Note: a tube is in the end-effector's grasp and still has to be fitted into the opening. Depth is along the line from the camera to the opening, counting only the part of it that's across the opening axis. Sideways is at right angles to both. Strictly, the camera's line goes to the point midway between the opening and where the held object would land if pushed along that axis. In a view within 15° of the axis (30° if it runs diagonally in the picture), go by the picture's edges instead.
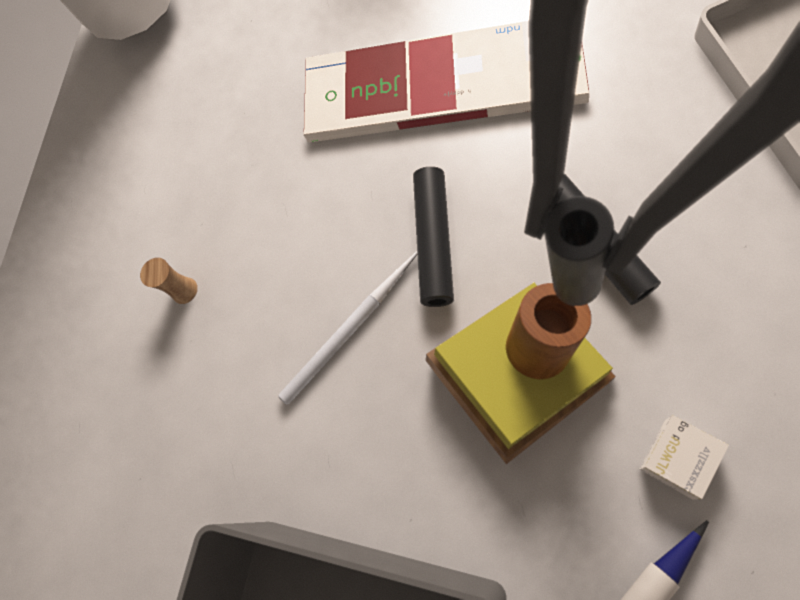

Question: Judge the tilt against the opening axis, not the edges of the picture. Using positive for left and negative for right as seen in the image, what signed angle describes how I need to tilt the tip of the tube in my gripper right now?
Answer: 5°

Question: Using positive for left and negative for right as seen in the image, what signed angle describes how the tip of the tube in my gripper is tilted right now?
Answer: -5°

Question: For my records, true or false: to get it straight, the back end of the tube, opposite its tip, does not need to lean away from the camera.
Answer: False

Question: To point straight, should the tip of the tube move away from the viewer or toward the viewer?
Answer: toward

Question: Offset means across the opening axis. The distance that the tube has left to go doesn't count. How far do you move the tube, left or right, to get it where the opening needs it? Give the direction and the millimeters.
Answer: 2 mm left
